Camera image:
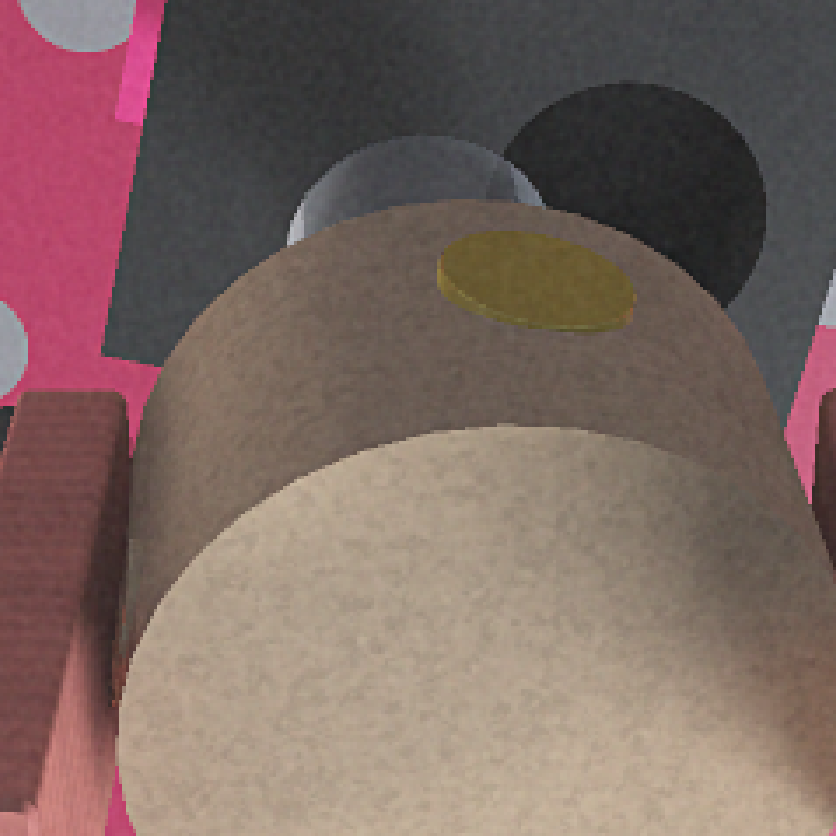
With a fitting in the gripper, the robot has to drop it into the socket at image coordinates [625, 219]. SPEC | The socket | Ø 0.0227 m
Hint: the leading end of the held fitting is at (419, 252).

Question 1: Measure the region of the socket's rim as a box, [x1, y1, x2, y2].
[484, 83, 765, 349]

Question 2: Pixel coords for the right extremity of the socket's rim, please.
(766, 205)

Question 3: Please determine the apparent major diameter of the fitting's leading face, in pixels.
255 px

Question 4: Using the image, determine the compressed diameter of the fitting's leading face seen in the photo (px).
225 px

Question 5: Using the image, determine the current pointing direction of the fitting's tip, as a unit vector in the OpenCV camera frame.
[-0.06, -0.53, 0.85]

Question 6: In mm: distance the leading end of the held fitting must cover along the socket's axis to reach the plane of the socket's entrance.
8.7 mm

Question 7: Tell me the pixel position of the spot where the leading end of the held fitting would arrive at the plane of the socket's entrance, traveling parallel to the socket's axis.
(420, 215)

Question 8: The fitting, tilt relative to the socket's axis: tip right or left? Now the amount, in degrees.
Left, 4°

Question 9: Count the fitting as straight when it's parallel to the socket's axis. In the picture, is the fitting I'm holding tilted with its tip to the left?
Yes

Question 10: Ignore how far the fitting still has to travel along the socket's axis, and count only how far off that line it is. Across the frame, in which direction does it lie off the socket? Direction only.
left

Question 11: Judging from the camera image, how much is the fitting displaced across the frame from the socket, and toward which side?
16.3 mm toward the left

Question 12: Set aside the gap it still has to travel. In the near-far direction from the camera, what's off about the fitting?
It's too near the camera.

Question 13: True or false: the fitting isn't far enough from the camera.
True

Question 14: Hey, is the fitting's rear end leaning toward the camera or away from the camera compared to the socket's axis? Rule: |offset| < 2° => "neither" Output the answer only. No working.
Away

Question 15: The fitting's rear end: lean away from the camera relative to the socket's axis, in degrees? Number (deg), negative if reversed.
8
